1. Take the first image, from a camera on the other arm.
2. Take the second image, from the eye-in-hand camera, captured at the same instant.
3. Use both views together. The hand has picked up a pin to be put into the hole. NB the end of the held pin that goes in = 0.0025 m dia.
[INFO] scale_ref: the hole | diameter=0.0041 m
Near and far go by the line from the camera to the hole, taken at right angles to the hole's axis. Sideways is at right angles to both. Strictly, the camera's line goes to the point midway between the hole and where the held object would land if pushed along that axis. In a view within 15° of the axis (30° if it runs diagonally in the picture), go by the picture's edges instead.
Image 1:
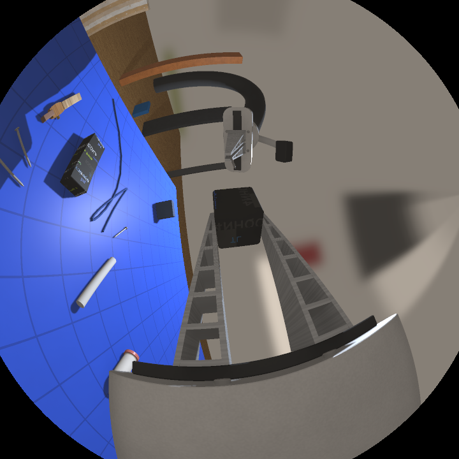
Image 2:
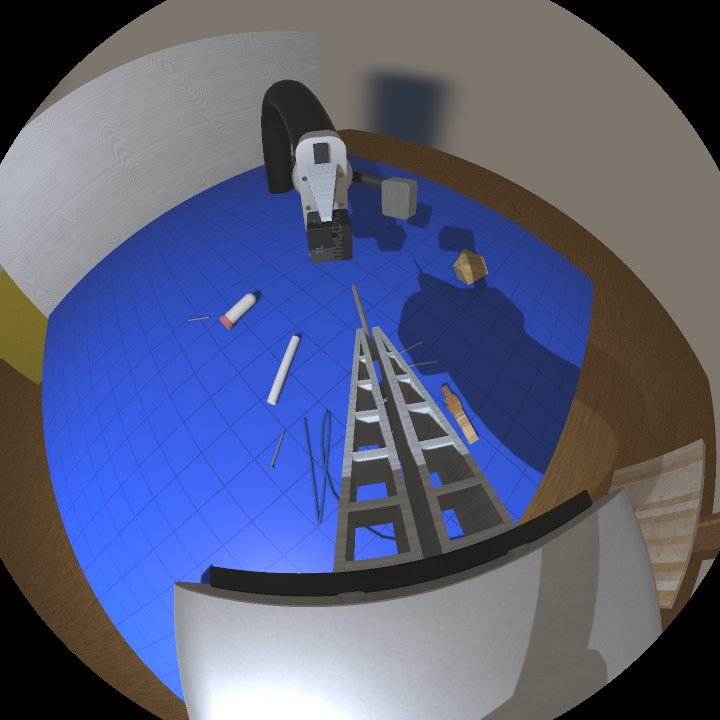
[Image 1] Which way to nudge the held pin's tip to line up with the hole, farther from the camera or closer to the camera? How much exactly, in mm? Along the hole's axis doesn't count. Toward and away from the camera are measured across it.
4.5 mm farther
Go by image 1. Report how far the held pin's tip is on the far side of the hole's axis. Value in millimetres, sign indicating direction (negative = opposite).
-4.5
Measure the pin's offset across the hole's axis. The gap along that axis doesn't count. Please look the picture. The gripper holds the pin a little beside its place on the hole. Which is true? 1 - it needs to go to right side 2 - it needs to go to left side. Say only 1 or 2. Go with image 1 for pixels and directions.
2
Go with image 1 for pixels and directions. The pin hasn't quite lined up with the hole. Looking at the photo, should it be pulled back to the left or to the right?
It should be pulled back to the left.
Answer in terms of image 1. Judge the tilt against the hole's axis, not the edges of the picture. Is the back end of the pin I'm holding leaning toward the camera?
Yes.
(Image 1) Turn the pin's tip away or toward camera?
toward
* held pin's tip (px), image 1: [235, 168]
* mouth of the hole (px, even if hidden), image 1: [243, 200]
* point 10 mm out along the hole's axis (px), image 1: [241, 193]
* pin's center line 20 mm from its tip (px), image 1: [232, 160]
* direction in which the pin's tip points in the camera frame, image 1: [0.13, 0.72, -0.68]
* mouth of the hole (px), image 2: [335, 235]
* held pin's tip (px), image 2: [353, 283]
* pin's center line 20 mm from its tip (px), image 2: [361, 312]
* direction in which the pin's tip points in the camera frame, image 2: [-0.20, -0.85, 0.49]
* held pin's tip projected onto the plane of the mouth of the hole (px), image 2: [343, 232]
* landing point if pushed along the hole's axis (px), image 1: [246, 194]
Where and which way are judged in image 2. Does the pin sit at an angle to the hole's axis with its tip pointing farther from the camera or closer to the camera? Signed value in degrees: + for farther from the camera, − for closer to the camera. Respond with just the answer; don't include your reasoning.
-1
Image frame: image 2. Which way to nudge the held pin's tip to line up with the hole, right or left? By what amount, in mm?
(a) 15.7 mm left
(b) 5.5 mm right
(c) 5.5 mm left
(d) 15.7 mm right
c
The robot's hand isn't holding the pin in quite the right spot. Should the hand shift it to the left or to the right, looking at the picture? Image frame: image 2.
It should shift it to the left.
